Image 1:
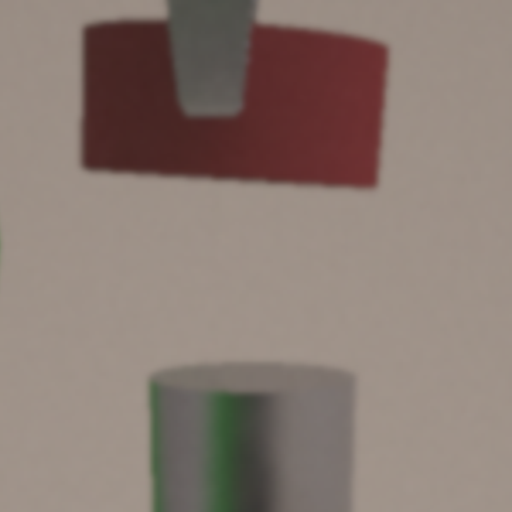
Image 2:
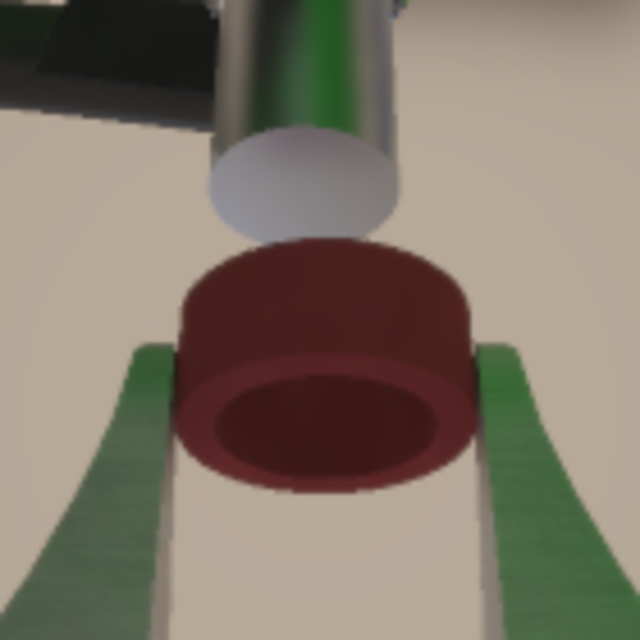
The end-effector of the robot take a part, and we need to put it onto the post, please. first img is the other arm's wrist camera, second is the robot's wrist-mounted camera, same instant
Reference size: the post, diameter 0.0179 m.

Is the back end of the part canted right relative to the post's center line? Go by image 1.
yes
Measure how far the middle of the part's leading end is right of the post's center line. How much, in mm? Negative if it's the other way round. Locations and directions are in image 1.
-1.9
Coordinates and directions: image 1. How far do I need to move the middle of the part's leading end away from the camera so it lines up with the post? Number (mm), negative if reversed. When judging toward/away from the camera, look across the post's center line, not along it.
-1.9
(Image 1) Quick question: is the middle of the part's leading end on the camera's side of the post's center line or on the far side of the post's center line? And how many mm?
far side, 1.9 mm
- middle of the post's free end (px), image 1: (252, 375)
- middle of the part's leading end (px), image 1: (229, 180)
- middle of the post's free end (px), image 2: (304, 191)
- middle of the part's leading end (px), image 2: (325, 318)
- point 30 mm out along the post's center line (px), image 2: (301, 474)
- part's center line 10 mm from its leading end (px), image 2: (326, 422)
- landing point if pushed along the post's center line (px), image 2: (324, 178)
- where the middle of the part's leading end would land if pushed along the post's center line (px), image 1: (230, 372)
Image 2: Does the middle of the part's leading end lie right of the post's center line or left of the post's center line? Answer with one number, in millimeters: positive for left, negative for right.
-1.9
